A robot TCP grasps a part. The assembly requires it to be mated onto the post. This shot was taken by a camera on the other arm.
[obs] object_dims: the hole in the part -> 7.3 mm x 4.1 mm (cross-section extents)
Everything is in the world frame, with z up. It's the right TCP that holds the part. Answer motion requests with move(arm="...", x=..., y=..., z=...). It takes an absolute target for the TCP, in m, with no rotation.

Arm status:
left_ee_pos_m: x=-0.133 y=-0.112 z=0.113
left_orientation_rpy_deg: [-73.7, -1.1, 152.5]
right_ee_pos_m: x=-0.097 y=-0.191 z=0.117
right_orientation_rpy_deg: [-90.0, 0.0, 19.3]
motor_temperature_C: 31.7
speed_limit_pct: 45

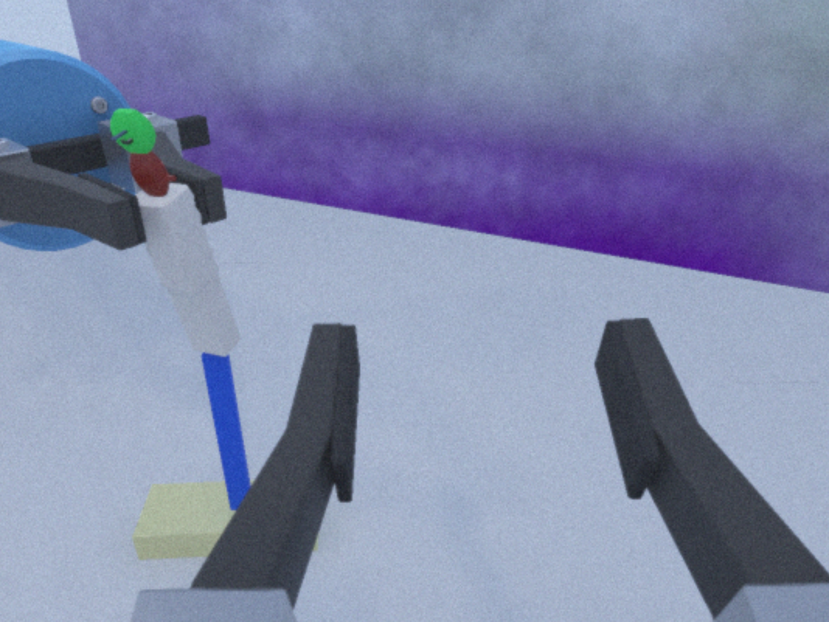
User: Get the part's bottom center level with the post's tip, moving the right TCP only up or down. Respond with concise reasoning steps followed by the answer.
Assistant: Now at x=-0.097 y=-0.191 z=0.117
Move by x=0.000 y=0.000 z=-0.003
x: -0.097 + 0.000 = -0.097
y: -0.191 + 0.000 = -0.191
z: 0.117 - 0.003 = 0.114
So: move(arm="right", x=-0.097, y=-0.191, z=0.114)

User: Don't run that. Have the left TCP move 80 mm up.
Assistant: move(arm="left", x=-0.133, y=-0.112, z=0.193)
